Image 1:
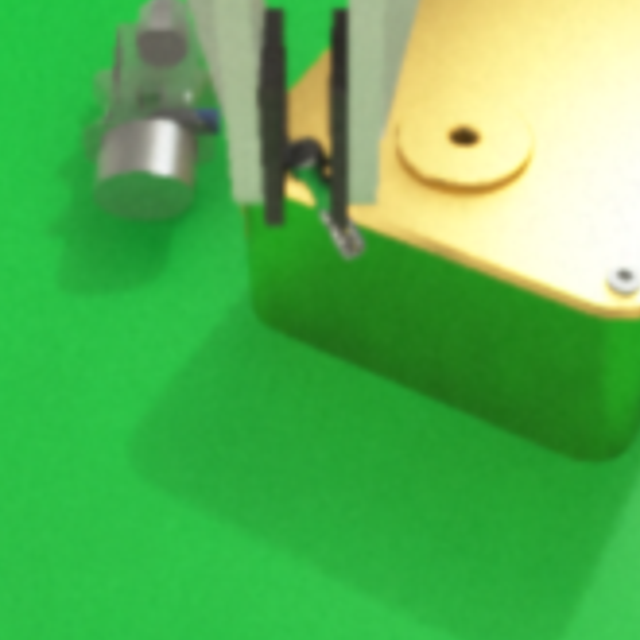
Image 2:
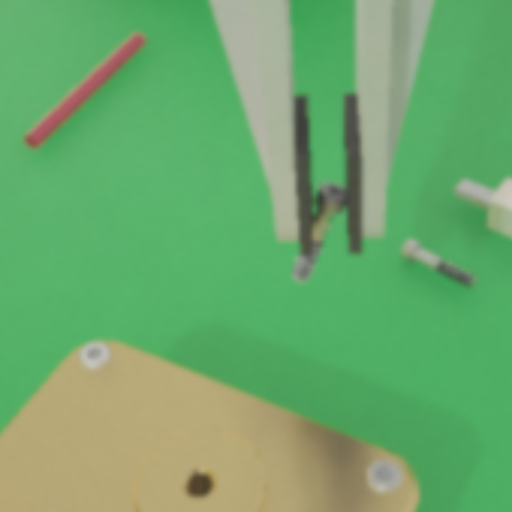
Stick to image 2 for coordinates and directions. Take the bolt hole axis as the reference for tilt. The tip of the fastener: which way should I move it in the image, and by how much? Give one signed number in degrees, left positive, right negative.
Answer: -19.3°
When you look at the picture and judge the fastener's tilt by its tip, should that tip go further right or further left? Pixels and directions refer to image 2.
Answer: The tip should go further right.
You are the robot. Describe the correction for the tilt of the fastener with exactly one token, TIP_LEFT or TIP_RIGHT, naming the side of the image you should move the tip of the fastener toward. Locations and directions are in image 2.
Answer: TIP_RIGHT
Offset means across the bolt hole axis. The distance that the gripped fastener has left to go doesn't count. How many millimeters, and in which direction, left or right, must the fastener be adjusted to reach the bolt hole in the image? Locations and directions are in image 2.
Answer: 18.5 mm, left
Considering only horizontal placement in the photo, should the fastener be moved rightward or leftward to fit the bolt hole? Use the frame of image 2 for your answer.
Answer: It should be moved leftward.
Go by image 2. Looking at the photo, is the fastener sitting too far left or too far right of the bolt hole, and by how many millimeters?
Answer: Too far right, 18.5 mm
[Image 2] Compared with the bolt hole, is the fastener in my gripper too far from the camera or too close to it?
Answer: It's too far from the camera.
